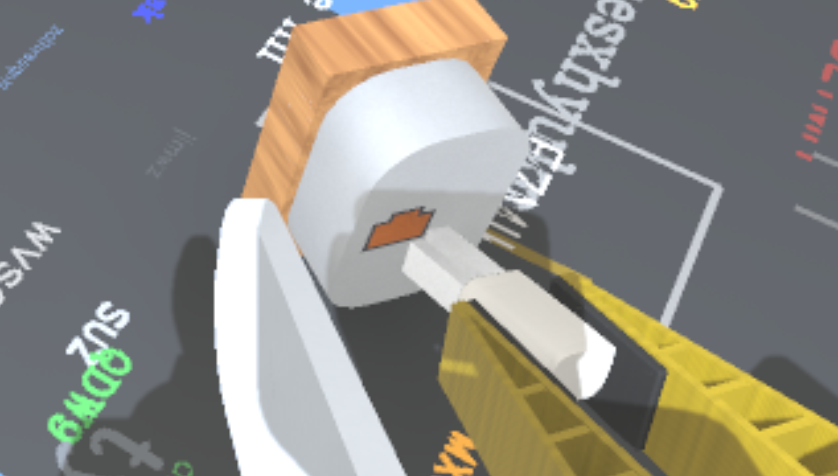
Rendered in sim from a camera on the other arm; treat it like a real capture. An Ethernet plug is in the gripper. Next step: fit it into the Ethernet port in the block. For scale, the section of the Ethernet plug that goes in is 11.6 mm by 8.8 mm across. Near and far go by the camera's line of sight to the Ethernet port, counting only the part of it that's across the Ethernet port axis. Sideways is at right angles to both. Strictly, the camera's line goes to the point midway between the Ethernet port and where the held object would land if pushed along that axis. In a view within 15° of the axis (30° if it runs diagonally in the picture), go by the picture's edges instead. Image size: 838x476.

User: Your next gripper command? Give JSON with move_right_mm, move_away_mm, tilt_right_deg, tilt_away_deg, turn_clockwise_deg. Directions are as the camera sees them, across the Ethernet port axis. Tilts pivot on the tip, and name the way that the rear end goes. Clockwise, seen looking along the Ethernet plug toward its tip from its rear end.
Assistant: {"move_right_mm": -2.7, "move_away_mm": 3.8, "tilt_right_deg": -14, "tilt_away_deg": 11, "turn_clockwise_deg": -10}
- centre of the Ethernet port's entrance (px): [398, 230]
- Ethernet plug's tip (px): [429, 251]
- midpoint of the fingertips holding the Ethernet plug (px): [504, 325]
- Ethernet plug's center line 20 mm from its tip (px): [504, 314]
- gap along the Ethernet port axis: 9 mm
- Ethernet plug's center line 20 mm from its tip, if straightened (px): [487, 337]
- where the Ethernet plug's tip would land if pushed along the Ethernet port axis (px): [405, 216]
